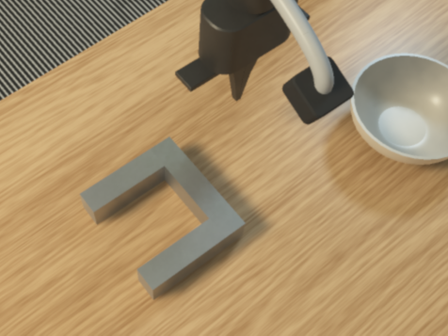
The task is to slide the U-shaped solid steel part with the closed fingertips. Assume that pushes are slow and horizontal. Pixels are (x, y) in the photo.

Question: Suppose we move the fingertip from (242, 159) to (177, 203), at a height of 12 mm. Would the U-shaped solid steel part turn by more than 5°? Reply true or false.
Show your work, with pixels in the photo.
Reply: In the photo, it goes mostly left.
The center of mass is at (170, 209).
The push's line passes through the center of mass.
Pushing left, through the center of mass, slides it with almost no turn.
Answer: false
